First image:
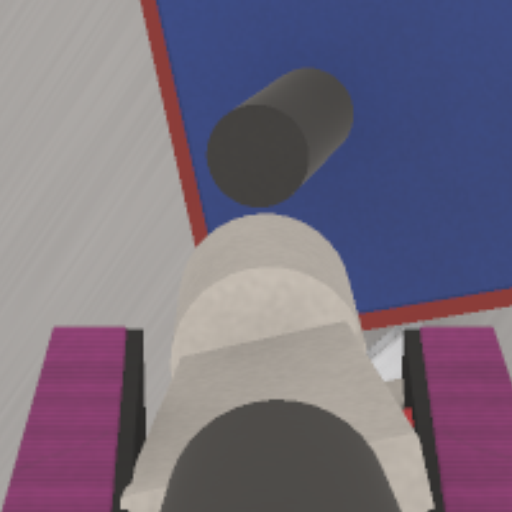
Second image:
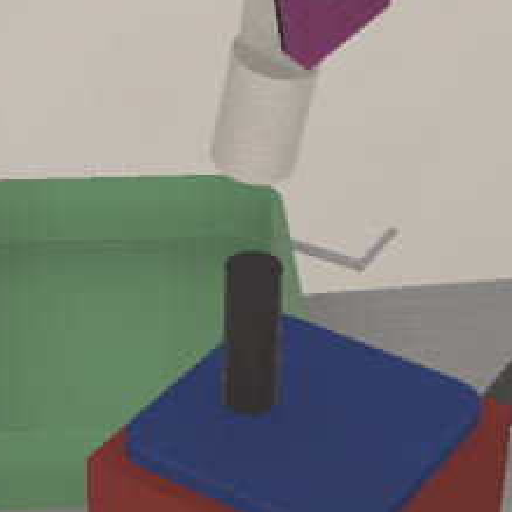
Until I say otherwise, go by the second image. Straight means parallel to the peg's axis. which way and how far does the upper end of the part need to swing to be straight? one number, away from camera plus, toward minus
+8°
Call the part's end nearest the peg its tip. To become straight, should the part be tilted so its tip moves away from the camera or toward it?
It should be tilted so its tip moves toward the camera.
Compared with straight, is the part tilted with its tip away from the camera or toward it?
It's tilted with its tip away from the camera.
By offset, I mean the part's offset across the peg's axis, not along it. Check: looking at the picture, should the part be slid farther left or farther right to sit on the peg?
Farther right
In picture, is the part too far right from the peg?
No
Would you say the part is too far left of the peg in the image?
Yes
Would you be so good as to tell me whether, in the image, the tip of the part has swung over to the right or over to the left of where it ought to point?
It has swung 9° over to the left.
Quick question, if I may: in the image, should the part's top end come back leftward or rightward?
It should come back 9° leftward.
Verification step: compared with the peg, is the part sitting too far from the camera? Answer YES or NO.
NO
